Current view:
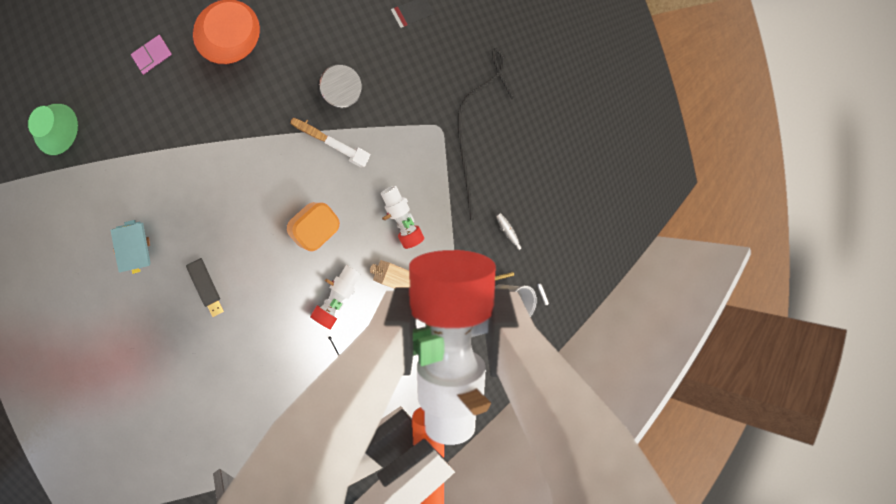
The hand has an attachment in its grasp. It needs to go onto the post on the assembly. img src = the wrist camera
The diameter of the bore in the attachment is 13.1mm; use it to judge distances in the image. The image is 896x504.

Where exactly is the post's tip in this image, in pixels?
(428, 415)
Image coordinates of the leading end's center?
(450, 427)
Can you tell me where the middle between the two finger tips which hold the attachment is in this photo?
(451, 312)
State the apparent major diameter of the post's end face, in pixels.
32 px
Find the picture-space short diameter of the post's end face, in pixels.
21 px
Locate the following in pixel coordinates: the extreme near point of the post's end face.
(427, 426)
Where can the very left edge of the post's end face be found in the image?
(412, 415)
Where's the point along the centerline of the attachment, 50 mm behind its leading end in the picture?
(451, 306)
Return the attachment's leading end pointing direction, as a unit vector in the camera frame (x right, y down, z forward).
[-0.01, 0.94, 0.35]
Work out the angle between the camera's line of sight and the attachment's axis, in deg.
46°
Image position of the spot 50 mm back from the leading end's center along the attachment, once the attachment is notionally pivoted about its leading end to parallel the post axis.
(451, 306)
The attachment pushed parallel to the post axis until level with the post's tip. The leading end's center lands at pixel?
(449, 431)
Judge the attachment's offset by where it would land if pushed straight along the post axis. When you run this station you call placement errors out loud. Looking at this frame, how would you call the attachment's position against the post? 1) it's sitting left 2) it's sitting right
2
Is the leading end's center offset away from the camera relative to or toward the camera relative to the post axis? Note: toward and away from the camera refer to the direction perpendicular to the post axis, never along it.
toward
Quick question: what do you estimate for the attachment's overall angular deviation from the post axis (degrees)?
0°
